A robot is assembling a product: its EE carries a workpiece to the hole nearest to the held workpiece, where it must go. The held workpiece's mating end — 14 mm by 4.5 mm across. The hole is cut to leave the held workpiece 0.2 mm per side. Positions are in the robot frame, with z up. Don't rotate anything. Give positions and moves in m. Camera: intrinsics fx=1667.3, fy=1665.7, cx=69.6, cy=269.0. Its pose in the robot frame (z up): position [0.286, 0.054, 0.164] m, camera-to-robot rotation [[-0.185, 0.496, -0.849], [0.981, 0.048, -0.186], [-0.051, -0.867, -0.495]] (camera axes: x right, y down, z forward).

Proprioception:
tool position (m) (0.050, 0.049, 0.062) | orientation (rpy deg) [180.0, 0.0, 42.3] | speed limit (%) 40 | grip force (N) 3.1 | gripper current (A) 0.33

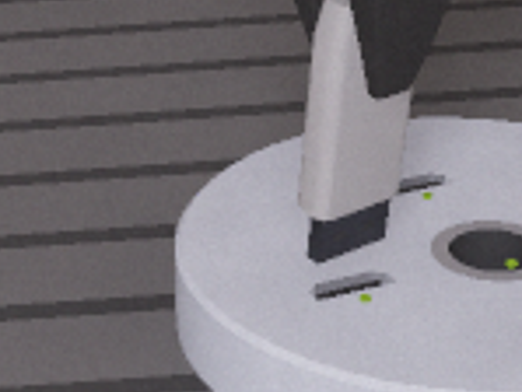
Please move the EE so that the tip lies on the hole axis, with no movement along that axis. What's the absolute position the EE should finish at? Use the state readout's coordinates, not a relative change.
(0.052, 0.050, 0.062)
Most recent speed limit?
40%
